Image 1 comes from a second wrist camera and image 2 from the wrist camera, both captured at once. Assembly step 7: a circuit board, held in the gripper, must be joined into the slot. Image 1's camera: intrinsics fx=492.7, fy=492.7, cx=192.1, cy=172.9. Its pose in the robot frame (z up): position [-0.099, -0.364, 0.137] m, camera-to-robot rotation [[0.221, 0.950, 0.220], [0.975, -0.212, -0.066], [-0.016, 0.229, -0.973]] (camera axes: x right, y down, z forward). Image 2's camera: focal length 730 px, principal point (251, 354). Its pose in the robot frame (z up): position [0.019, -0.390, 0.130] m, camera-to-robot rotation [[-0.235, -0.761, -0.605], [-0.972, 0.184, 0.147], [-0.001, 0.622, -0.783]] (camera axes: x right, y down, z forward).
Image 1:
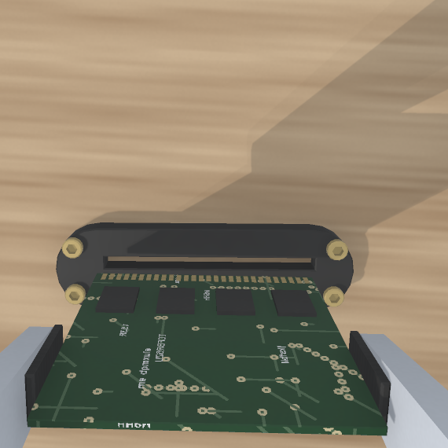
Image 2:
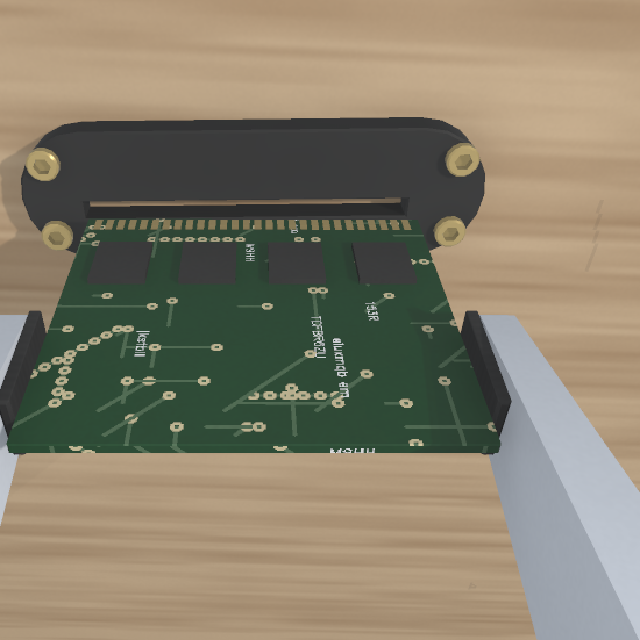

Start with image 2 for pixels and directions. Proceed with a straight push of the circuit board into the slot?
No. Move the circuit board 2 mm left and 1 mm away from the camera. Then guide it straight in.
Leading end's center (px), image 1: (204, 277)
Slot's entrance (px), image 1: (209, 263)
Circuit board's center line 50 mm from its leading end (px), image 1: (206, 402)
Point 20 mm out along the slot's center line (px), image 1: (210, 296)
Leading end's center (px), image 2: (253, 222)
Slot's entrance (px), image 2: (244, 209)
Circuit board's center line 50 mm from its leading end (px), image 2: (253, 414)
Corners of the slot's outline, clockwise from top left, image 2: (82, 202), (407, 198), (405, 216), (85, 219)
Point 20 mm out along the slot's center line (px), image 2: (243, 265)
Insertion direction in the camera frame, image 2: [0.00, -0.62, 0.78]
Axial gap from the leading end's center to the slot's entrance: 7 mm
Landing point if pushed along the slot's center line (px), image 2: (253, 204)
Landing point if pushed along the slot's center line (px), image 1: (203, 266)
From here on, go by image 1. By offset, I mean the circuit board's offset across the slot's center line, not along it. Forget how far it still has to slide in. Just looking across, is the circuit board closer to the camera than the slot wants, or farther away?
farther away
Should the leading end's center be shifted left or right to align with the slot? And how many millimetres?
Right, 2 mm
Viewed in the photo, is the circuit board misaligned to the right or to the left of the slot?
Left
